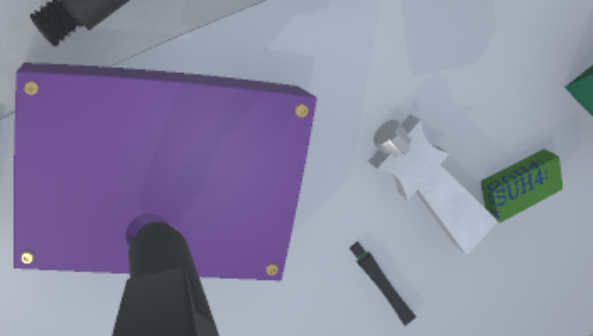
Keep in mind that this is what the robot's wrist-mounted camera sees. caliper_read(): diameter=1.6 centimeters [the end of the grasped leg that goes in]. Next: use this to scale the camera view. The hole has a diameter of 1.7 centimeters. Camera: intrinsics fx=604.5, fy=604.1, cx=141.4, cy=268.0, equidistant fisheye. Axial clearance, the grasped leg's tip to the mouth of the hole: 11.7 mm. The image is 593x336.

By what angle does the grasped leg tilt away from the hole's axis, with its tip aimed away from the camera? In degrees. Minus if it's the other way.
6.9
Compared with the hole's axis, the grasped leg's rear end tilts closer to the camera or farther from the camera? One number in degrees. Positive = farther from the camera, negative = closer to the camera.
-6.9
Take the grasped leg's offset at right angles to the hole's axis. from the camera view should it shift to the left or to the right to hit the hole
to the left
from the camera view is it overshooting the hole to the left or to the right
to the right
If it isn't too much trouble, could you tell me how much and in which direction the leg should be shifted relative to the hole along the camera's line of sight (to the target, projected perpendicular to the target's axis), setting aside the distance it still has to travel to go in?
1.9 mm away from the camera
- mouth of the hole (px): [148, 234]
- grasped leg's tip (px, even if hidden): [156, 242]
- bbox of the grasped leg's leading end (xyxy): [136, 222, 176, 260]
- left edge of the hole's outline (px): [126, 239]
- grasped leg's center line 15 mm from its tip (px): [159, 255]
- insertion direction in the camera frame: [-0.07, -0.46, 0.89]
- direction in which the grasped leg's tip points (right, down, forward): [-0.04, -0.35, 0.93]
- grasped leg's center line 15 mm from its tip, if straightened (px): [160, 260]
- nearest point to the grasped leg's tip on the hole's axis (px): [151, 247]
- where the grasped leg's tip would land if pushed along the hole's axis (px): [153, 228]
